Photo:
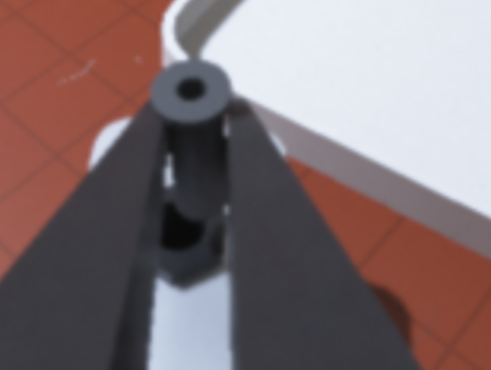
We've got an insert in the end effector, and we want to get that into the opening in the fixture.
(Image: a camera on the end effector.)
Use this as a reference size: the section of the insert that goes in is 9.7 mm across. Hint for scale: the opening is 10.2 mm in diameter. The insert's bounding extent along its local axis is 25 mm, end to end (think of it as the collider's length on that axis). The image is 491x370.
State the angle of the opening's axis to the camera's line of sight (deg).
37°

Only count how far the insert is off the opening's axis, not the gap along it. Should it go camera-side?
No.

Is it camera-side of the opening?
Yes.

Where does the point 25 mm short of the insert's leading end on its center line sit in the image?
(191, 90)

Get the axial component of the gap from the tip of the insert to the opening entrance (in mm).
9 mm

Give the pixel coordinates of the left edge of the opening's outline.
(149, 226)

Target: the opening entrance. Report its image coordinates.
(177, 225)

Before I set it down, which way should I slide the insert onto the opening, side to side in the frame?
Left

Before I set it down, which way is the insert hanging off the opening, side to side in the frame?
Right

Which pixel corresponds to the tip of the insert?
(202, 195)

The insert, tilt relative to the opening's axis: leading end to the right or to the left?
Right

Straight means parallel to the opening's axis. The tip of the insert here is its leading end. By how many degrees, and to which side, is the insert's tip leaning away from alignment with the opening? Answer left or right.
4 degrees, right

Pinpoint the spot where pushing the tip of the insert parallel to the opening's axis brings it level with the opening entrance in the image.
(202, 229)
